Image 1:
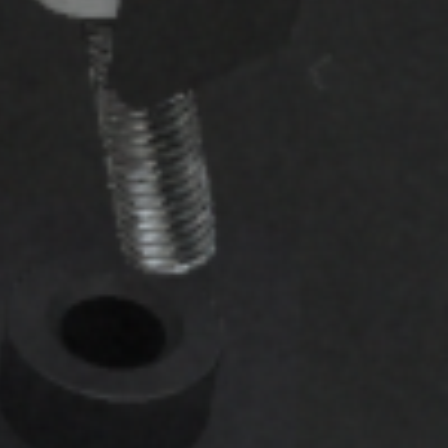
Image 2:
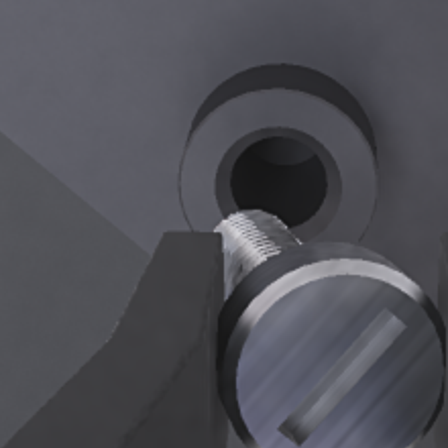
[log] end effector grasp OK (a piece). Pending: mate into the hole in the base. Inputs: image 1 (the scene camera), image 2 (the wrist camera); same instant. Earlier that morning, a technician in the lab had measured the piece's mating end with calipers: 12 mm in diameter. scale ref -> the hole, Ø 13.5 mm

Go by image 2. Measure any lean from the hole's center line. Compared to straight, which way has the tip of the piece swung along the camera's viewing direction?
Away from the camera

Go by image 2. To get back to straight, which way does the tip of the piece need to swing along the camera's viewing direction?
Toward the camera

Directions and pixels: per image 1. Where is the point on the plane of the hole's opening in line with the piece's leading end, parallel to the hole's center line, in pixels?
x=156, y=325

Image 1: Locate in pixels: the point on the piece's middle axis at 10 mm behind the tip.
x=159, y=183

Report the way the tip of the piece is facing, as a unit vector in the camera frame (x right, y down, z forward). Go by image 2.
[-0.22, -0.31, 0.93]

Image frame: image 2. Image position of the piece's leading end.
x=249, y=253

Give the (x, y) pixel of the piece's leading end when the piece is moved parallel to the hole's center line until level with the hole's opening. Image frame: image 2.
x=254, y=216

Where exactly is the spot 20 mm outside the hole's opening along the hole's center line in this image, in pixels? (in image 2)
x=272, y=242

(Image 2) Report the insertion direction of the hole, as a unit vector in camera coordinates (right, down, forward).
[0.01, -0.45, 0.89]

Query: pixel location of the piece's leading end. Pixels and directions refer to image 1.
x=170, y=247

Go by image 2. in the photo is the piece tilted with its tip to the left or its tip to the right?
left

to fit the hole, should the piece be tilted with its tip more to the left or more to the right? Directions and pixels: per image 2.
right

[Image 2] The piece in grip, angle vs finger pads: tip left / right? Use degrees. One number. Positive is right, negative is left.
-13.1

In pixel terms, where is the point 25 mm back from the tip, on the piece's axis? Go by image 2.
x=287, y=304

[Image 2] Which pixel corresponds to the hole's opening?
x=278, y=188

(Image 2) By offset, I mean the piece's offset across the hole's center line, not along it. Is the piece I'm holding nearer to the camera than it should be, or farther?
It's farther than it should be.

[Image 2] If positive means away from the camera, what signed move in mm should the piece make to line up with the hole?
-4.5 mm

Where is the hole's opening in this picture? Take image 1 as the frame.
x=114, y=321
